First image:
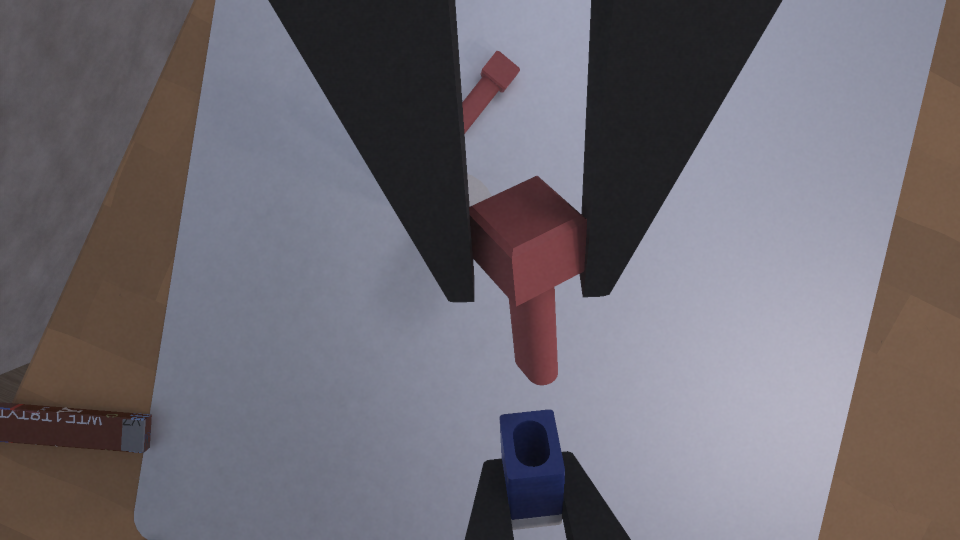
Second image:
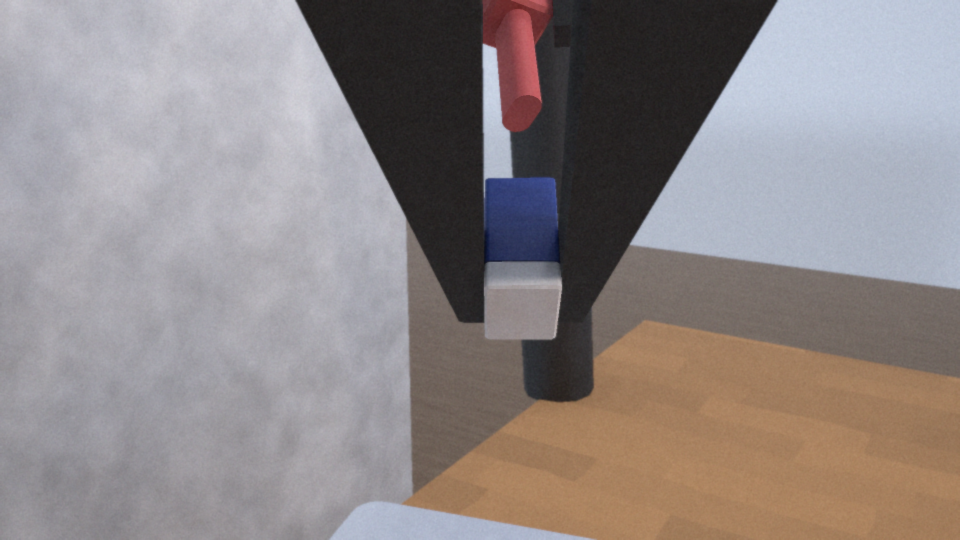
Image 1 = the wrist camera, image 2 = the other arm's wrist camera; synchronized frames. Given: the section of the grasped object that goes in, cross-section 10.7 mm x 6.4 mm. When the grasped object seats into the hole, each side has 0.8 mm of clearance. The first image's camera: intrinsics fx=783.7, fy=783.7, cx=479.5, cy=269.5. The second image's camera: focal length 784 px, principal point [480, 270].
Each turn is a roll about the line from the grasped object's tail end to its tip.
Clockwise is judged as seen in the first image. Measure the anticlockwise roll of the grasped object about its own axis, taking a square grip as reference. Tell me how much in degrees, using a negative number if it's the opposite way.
30
